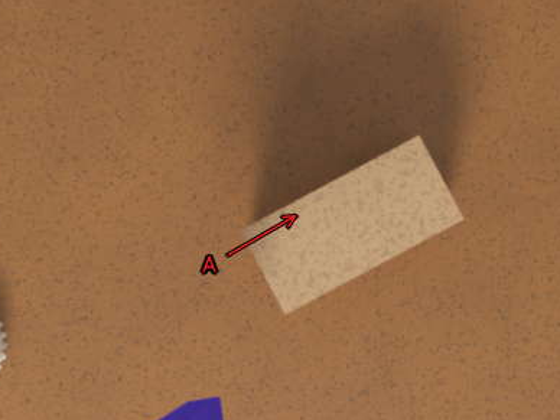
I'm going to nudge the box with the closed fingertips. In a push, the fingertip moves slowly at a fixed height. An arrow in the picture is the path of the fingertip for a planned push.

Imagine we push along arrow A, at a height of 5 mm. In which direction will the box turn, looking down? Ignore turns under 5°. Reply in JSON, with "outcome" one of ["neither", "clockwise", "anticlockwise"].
{"outcome": "clockwise"}
